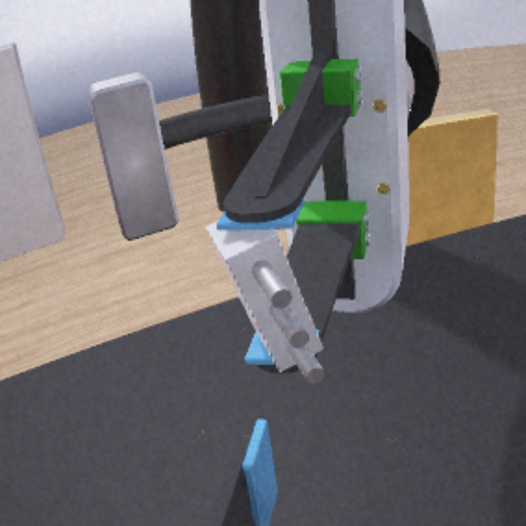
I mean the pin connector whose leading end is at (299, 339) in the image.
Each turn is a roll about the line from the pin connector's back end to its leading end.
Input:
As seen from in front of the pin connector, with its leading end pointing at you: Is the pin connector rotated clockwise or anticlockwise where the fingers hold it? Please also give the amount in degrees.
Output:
anticlockwise, 12°

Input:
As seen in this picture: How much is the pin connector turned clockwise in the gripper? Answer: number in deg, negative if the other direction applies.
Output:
-12
